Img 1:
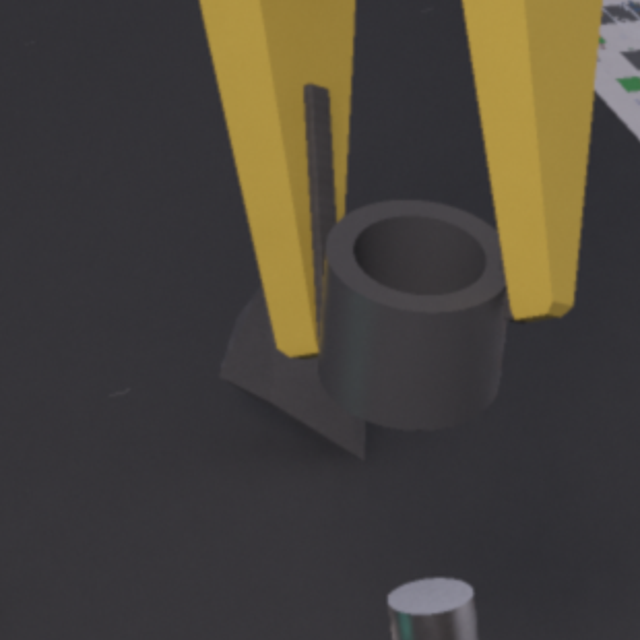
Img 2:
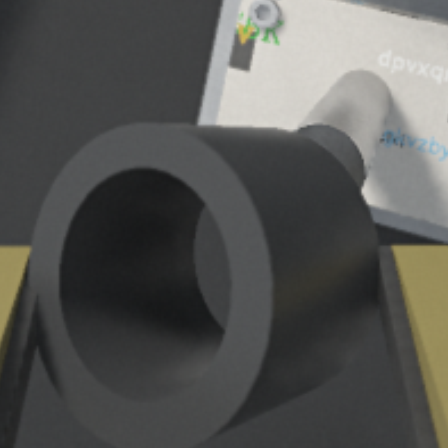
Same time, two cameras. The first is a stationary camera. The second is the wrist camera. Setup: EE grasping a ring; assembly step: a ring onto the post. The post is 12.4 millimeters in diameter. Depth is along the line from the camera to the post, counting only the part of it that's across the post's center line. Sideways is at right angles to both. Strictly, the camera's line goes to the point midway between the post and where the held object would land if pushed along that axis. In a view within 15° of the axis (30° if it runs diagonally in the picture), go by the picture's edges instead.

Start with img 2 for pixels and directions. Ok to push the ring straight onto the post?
Not yet. Tilt the ring's tail end 22° right, pivoting on its leading end. Then push it straight on.
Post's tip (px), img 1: x=430, y=596
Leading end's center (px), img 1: x=409, y=374
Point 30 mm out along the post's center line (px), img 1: x=406, y=404
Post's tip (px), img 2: x=320, y=169
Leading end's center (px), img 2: x=267, y=255
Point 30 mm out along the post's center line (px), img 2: x=280, y=236
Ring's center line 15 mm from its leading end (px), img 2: x=181, y=272
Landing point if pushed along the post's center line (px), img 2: x=316, y=174
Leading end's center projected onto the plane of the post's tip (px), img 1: x=436, y=594
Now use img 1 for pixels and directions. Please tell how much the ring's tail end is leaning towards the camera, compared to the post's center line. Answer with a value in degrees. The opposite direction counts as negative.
+20
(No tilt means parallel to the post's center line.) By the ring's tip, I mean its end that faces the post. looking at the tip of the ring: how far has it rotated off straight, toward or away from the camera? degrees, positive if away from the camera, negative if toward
+20°
